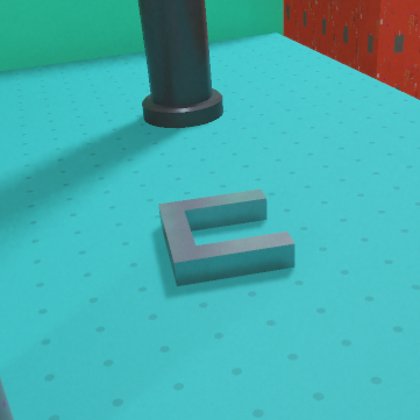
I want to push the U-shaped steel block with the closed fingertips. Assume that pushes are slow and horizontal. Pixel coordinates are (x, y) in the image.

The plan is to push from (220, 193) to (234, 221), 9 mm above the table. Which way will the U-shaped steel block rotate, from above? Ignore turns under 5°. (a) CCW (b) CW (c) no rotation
b
